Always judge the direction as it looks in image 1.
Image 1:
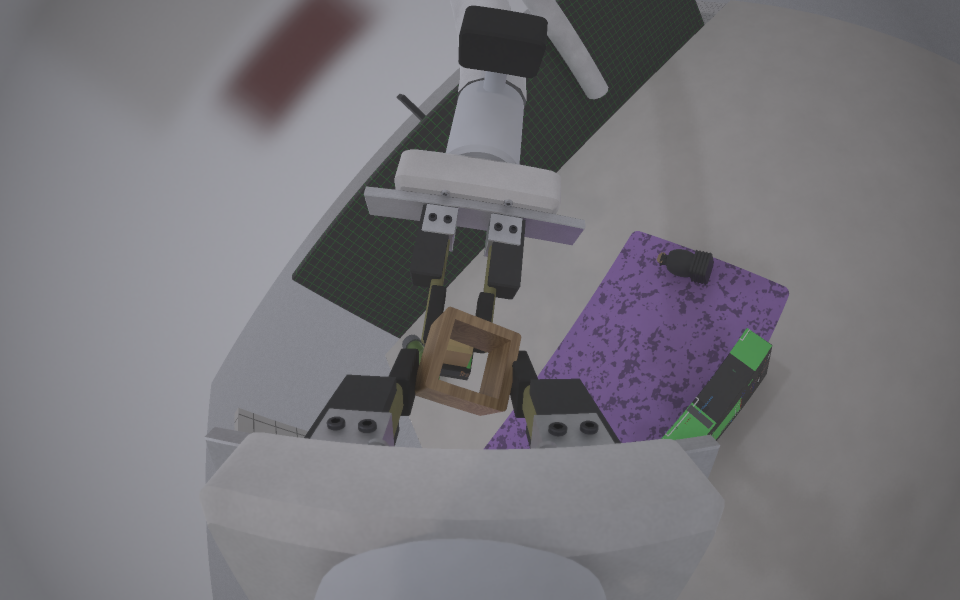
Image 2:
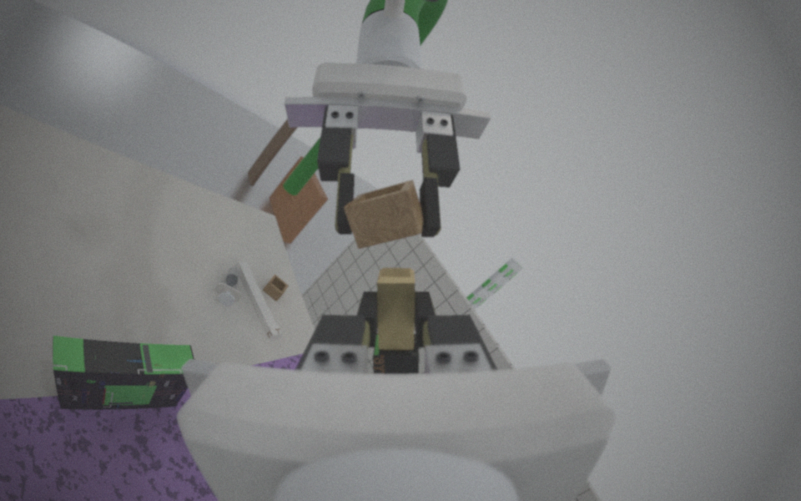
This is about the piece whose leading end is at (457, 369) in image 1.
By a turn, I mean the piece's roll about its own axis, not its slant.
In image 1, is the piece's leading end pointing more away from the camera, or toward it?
away

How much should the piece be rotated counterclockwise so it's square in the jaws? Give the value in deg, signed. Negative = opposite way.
13.7
